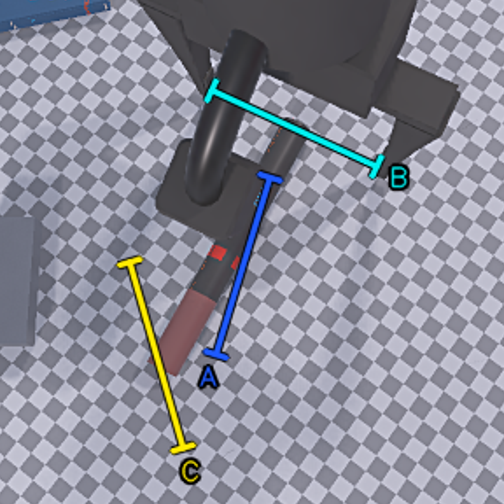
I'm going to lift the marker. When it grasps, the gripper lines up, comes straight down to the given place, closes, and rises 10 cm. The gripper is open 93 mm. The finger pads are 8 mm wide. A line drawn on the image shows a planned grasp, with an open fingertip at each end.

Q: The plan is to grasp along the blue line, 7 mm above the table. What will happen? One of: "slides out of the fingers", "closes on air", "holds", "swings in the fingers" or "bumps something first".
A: bumps something first
